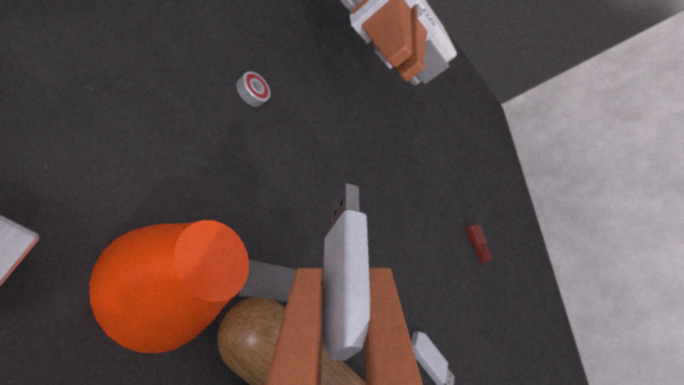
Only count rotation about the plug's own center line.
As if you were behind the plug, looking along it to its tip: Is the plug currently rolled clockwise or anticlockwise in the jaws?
Clockwise

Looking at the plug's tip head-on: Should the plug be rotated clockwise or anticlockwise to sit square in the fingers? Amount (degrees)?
23° clockwise

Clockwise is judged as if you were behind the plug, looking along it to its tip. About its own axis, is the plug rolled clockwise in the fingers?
Yes

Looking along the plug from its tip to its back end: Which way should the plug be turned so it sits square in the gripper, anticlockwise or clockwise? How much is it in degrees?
23° clockwise
